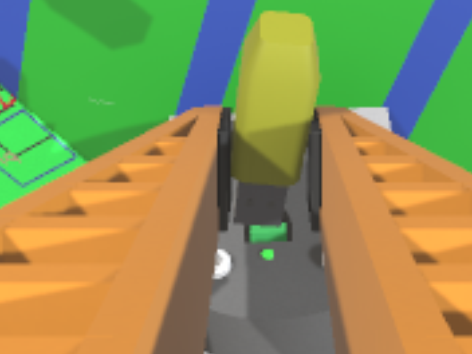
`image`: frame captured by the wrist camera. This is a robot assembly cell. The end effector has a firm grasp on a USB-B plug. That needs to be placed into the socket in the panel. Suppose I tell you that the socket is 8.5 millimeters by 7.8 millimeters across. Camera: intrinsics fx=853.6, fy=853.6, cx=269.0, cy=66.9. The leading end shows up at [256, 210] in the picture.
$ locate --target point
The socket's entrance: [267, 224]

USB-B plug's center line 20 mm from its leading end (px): [270, 124]
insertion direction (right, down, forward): [0.06, 0.78, 0.62]
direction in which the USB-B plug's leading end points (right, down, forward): [-0.12, 0.78, 0.62]
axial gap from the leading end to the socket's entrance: 6.6 mm
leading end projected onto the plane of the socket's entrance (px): [259, 235]
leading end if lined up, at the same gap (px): [265, 199]
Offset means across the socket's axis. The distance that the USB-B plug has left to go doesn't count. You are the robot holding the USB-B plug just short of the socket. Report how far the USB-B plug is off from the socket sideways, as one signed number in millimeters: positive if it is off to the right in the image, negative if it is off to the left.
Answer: -1.6 mm
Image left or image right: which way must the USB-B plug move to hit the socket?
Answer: Image right
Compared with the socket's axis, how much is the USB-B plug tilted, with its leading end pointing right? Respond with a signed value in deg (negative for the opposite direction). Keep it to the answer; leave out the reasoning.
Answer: -10
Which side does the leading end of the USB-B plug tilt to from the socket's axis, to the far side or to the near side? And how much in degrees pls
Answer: 1° to the far side
